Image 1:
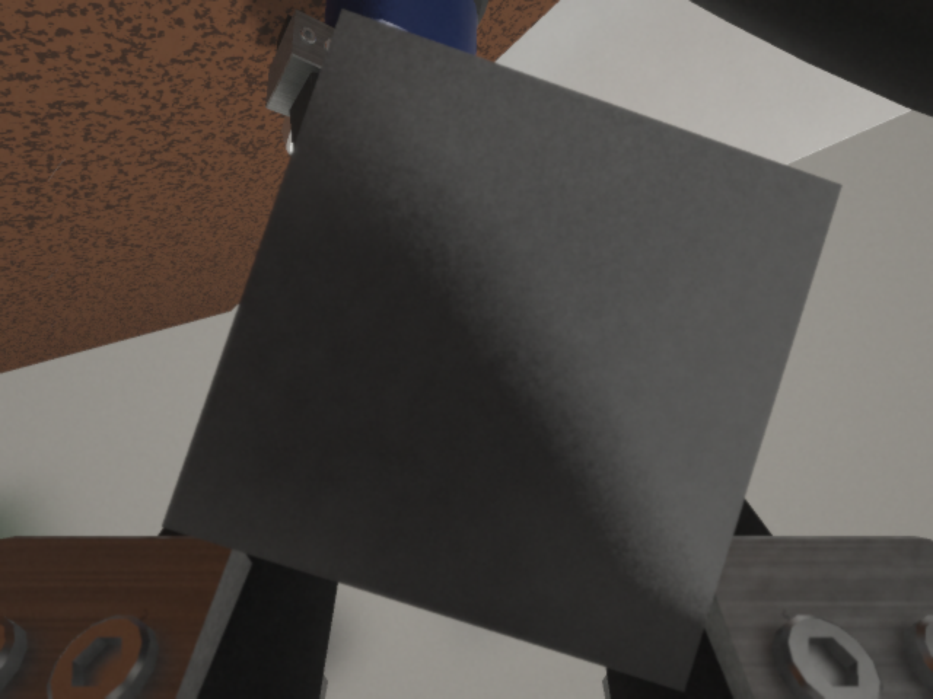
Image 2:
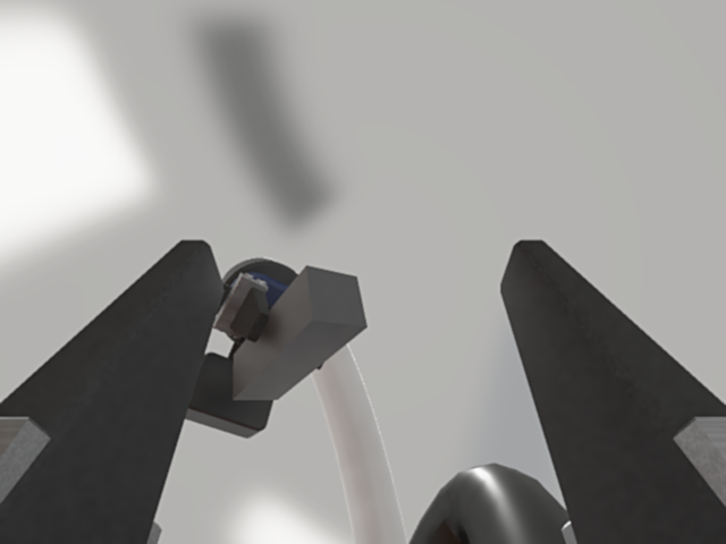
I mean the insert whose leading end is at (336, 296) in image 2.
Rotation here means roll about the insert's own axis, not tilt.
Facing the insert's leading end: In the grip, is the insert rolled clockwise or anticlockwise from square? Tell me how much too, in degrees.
anticlockwise, 18 degrees
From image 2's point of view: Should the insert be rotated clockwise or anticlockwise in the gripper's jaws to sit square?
clockwise
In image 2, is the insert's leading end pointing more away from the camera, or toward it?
toward
